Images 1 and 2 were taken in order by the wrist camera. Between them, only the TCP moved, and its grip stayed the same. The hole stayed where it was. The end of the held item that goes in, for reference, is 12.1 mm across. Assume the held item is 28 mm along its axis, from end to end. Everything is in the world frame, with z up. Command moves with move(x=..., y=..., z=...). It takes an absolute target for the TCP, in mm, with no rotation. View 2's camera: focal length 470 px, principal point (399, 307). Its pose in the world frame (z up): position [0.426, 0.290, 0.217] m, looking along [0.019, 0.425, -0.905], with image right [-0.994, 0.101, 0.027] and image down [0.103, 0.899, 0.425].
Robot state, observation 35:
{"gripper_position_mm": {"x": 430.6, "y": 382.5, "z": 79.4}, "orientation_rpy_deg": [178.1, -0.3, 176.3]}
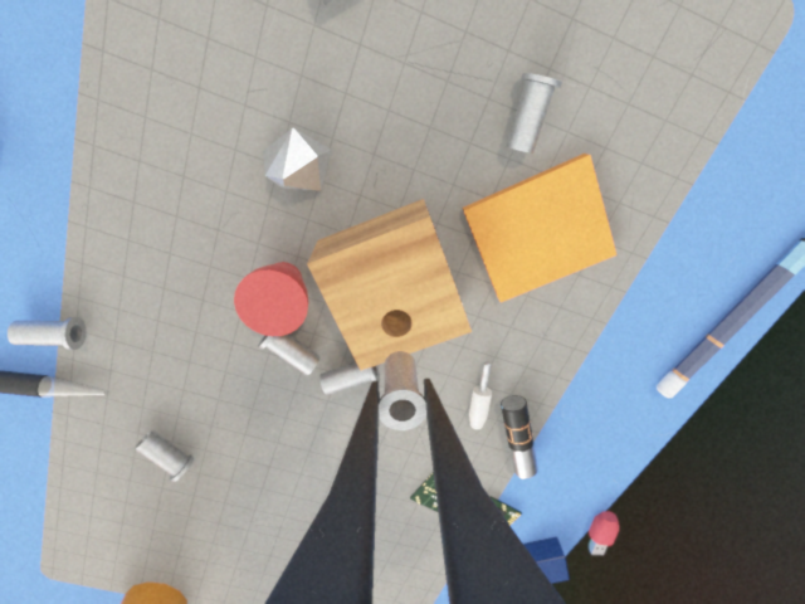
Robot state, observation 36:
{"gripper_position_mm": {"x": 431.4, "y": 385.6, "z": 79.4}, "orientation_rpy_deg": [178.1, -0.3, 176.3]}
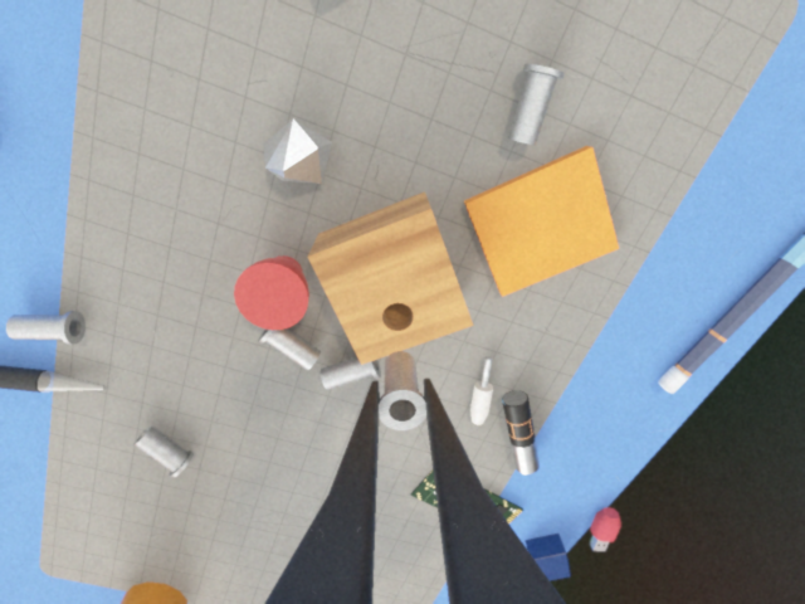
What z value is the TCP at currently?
79.4
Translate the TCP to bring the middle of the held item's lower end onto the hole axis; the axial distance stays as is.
move(x=431.0, y=379.9, z=79.4)
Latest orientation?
[178.1, -0.3, 176.3]
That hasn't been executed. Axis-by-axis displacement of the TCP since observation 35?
{"x": 0.8, "y": 3.1, "z": 0.0}
